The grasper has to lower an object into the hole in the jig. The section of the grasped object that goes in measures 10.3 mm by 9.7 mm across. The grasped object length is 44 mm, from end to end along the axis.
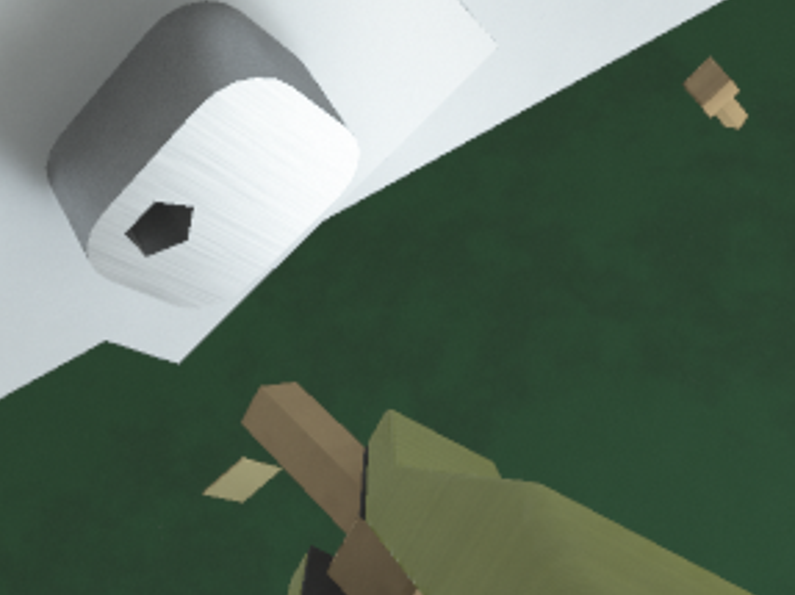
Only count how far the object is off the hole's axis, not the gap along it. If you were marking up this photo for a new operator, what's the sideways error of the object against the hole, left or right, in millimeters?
Right, 1 mm
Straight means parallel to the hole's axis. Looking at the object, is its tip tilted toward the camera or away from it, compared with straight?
away
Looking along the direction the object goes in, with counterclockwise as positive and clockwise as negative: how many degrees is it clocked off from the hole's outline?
8.5°
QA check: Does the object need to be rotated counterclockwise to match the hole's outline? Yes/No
No
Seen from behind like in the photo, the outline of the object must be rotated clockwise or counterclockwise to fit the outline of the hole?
clockwise
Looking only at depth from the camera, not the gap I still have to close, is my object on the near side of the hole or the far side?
It's on the far side.
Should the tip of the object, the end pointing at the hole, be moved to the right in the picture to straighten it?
Yes
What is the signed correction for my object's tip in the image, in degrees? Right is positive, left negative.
11.3°
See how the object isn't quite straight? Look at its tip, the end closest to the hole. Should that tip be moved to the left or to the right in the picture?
Right
